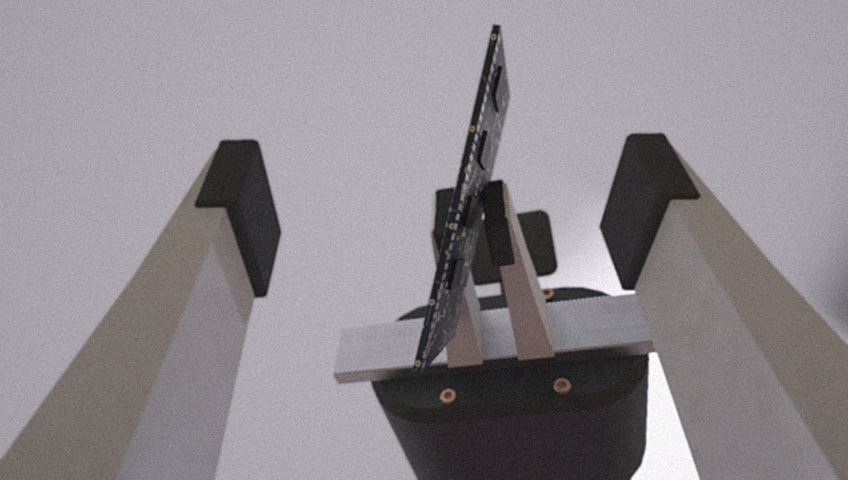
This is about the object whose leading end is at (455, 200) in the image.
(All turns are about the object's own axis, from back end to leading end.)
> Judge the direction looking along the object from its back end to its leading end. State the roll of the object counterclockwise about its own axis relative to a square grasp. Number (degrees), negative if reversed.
21
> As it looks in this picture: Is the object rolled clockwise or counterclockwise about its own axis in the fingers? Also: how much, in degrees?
clockwise, 21°
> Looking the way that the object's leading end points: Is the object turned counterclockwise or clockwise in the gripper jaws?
counterclockwise
